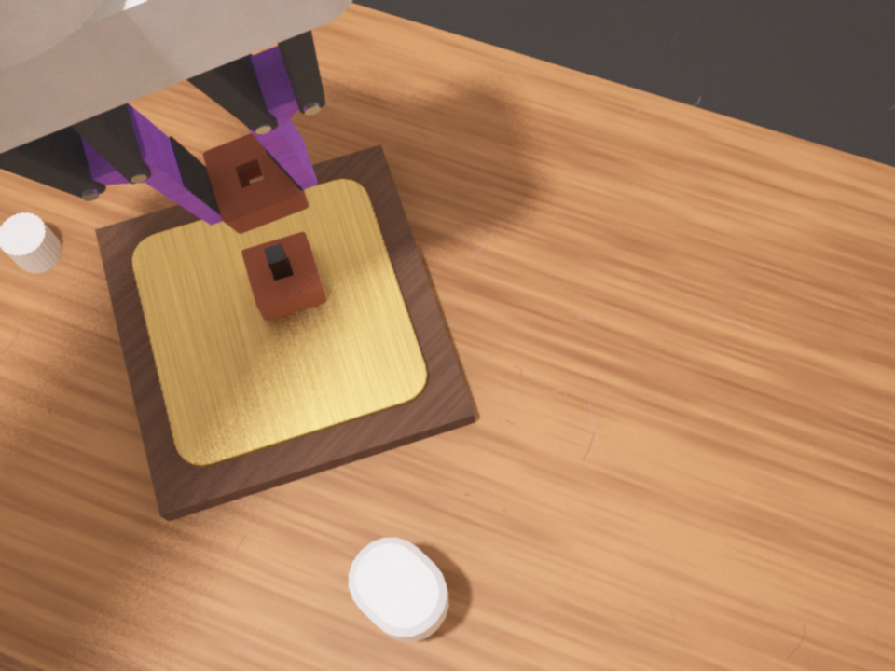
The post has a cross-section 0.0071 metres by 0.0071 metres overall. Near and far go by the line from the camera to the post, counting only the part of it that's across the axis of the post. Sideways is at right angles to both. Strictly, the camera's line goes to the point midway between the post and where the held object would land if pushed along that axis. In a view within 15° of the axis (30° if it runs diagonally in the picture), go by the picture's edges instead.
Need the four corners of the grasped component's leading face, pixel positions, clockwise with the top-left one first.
[217, 166], [287, 139], [310, 207], [238, 235]
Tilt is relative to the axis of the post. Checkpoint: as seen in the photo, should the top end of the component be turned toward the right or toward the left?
right
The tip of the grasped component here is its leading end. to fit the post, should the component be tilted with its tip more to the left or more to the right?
left
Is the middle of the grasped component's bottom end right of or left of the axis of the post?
Right
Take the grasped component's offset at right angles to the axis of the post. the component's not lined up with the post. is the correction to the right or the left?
to the left
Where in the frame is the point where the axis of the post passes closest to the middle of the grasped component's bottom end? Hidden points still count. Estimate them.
[250, 199]
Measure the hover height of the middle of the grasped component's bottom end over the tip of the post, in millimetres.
44.3
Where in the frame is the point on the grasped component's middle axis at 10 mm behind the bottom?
[253, 177]
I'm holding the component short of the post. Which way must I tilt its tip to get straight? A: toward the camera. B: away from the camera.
A
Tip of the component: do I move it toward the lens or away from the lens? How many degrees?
Toward the lens, 7°
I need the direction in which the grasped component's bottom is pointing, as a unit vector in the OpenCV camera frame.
[0.15, 0.17, 0.97]
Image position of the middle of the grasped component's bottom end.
[263, 186]
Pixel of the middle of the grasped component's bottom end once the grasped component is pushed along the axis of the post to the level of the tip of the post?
[285, 242]
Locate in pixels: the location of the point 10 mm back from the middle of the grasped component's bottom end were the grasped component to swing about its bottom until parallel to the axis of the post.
[257, 172]
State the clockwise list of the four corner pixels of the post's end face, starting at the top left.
[263, 248], [281, 243], [285, 258], [268, 264]
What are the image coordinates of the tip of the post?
[274, 253]
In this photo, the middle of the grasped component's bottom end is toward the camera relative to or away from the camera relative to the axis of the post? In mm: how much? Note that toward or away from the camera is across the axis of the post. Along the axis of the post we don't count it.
2.9 mm away
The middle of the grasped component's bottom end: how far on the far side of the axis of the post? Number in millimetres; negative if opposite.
2.9
